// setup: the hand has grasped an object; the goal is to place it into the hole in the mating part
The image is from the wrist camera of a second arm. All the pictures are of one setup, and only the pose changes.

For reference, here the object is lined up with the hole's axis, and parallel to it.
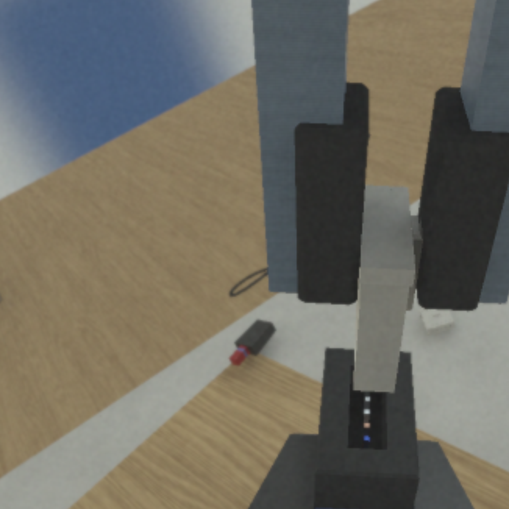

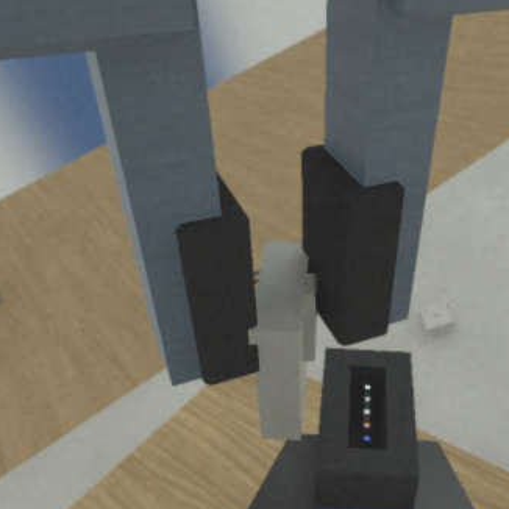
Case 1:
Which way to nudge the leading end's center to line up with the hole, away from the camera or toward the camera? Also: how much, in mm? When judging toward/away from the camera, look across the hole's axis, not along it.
away, 2.8 mm
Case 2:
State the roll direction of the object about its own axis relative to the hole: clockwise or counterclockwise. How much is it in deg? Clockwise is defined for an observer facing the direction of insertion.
counterclockwise, 1°
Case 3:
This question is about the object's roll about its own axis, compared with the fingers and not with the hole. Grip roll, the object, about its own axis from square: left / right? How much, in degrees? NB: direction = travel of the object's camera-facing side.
left, 26°
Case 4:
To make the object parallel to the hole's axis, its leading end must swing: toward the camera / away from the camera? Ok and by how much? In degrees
away, 1°
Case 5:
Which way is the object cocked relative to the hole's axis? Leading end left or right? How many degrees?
0°
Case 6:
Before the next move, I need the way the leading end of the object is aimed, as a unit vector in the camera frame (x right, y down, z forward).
[-0.03, 0.72, 0.69]
